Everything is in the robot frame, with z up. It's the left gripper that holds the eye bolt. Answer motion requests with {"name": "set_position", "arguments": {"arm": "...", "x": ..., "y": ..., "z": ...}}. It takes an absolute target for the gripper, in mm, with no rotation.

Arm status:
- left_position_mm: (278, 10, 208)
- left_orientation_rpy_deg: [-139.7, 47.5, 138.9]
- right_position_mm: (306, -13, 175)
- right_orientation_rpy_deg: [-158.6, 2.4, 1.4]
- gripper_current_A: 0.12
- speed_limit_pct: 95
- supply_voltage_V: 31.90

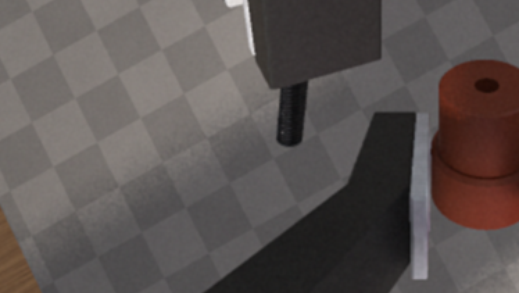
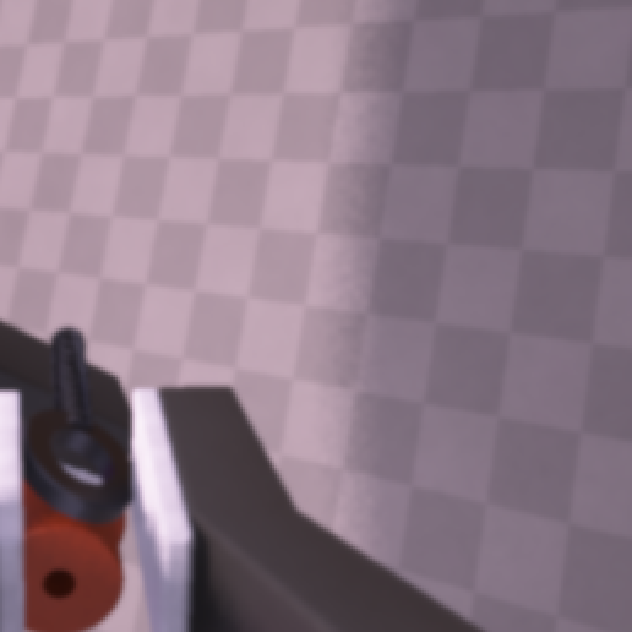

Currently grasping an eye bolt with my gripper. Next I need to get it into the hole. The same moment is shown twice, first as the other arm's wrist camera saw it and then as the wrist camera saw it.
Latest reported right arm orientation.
[-158.6, 2.4, 1.4]
